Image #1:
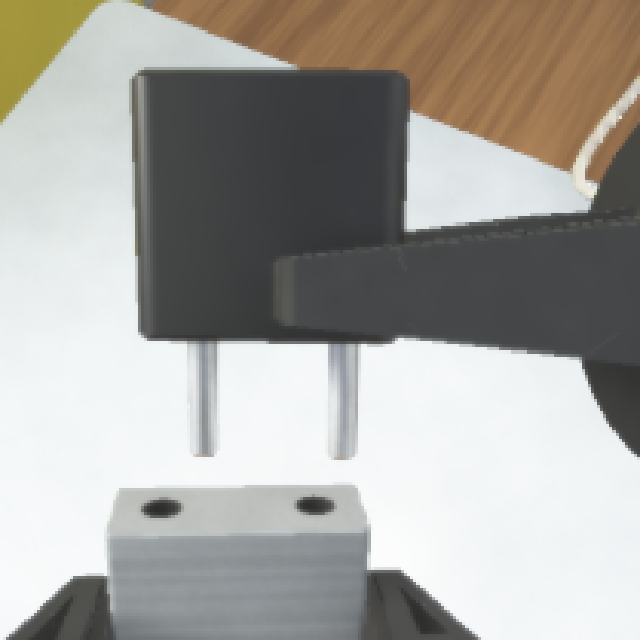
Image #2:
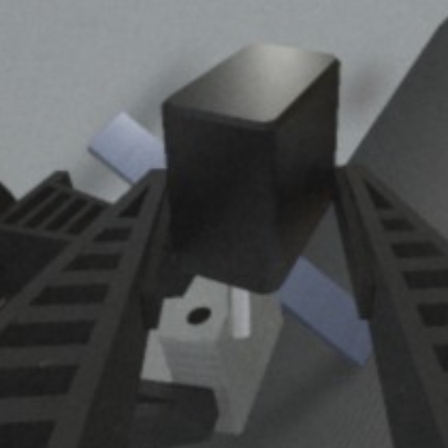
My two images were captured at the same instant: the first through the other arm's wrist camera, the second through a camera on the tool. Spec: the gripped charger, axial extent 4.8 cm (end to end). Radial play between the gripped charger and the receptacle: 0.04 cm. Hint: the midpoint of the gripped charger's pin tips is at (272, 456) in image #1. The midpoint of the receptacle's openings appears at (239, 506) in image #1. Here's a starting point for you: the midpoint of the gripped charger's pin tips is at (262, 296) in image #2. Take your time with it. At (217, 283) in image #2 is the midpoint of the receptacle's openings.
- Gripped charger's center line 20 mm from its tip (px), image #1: (273, 310)
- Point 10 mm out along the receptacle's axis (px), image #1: (238, 433)
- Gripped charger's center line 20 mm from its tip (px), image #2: (261, 214)
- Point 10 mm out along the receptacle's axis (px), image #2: (206, 244)
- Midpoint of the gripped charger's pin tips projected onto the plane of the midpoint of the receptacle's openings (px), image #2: (263, 301)
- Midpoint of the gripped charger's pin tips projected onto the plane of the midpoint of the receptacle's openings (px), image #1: (272, 463)
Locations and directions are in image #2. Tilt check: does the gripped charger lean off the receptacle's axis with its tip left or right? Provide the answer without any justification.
Left
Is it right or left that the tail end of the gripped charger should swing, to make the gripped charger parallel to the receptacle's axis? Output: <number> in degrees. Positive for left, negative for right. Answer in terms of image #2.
+9
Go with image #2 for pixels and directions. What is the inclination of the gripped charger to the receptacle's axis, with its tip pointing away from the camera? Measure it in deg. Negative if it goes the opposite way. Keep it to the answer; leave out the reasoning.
+6
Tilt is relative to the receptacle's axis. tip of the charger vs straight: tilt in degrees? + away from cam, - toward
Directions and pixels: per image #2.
+6°
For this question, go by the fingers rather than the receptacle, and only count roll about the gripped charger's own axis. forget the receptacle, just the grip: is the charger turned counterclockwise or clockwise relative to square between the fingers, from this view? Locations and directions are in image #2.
clockwise
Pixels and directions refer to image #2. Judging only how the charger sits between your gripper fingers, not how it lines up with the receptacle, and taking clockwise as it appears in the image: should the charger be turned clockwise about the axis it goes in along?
No
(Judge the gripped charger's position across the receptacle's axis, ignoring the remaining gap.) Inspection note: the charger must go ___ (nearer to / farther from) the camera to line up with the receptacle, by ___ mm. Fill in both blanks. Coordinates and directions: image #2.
Farther from, 10 mm
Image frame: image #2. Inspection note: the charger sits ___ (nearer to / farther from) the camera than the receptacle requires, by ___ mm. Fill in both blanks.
Nearer to, 10 mm
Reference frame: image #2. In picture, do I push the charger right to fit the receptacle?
No
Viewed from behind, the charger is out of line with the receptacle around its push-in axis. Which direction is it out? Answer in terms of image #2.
Clockwise
